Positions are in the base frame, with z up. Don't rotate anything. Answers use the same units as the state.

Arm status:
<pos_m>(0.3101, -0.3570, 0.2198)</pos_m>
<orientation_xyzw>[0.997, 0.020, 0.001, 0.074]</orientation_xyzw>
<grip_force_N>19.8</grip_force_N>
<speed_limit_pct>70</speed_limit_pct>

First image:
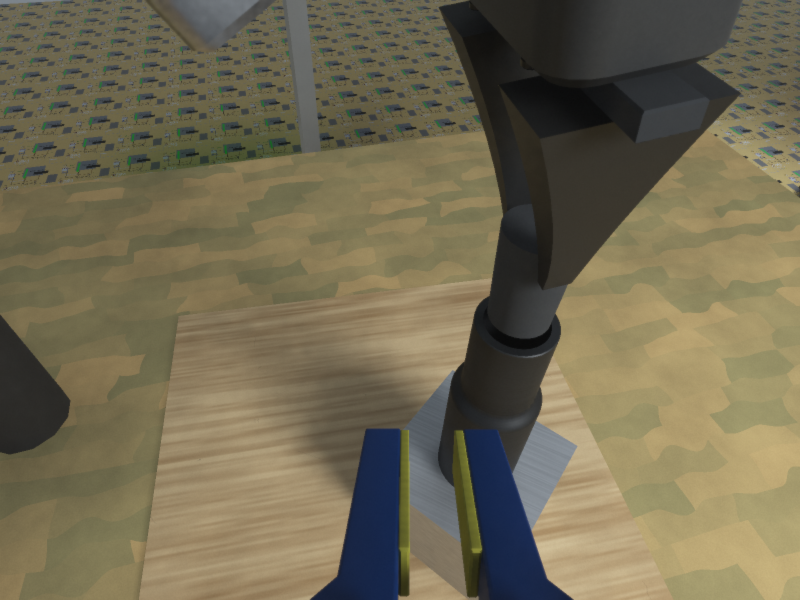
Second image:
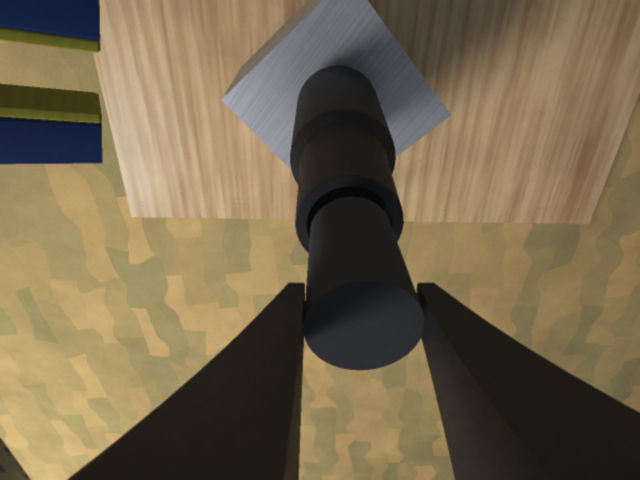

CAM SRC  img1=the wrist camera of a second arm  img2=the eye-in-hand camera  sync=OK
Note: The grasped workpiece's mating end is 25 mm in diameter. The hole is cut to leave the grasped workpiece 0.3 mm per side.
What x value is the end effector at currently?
0.3101 m
